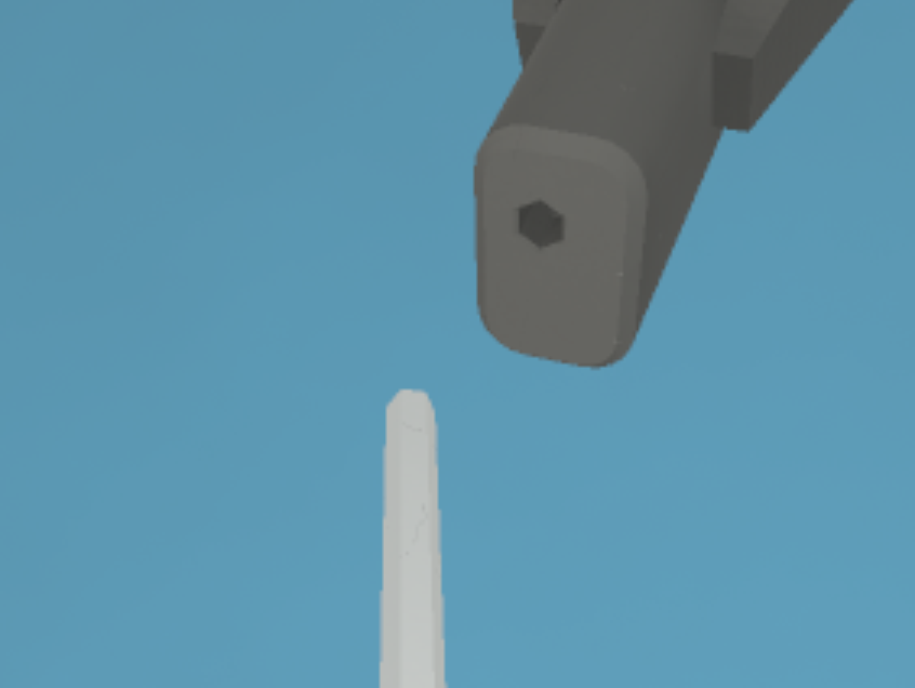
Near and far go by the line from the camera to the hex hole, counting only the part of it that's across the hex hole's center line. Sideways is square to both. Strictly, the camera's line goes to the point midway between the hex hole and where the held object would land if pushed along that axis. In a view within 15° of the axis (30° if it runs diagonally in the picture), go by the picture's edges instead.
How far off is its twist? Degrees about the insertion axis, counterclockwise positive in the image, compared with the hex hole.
+21
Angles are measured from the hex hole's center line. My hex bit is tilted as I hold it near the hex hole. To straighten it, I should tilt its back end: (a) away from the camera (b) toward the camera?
a
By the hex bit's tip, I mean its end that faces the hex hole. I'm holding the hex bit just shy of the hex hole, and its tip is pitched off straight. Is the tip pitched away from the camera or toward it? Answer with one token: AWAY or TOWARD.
AWAY
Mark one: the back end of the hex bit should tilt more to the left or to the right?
left
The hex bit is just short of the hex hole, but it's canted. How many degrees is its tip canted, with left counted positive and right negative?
+12°
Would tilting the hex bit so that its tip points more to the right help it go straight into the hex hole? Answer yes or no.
yes
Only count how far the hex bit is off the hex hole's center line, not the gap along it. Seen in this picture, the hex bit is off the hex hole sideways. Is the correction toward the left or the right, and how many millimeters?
Toward the right, 3 mm
